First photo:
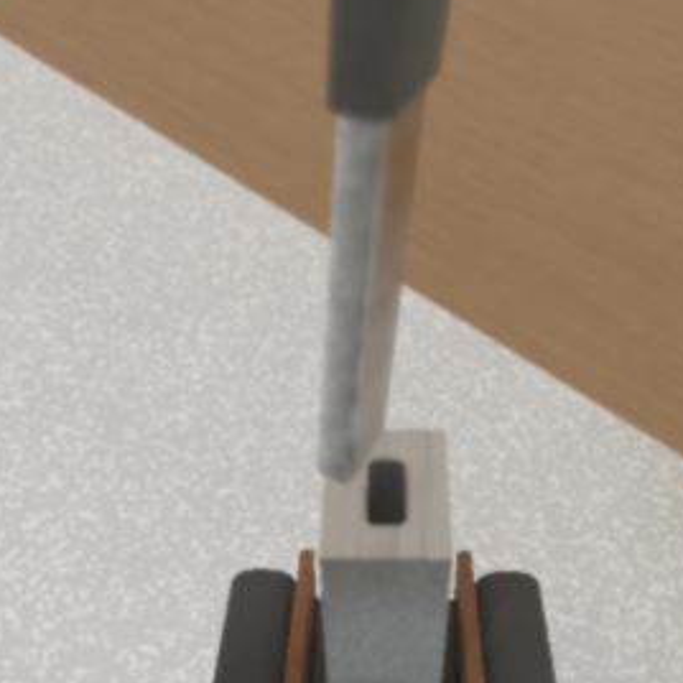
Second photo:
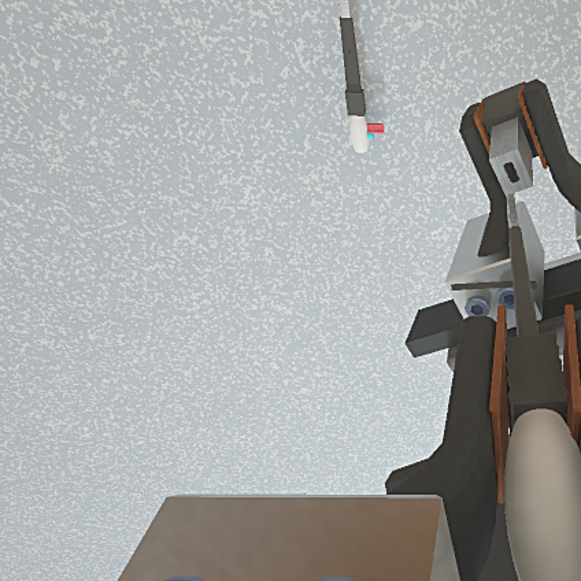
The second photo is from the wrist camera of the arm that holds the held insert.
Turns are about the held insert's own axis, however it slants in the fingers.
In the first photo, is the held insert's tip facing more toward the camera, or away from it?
Away
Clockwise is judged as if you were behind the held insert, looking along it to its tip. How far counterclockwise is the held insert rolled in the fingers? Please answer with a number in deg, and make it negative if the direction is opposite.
0
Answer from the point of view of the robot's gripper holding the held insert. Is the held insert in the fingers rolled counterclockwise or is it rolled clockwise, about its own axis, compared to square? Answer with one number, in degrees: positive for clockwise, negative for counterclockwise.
0
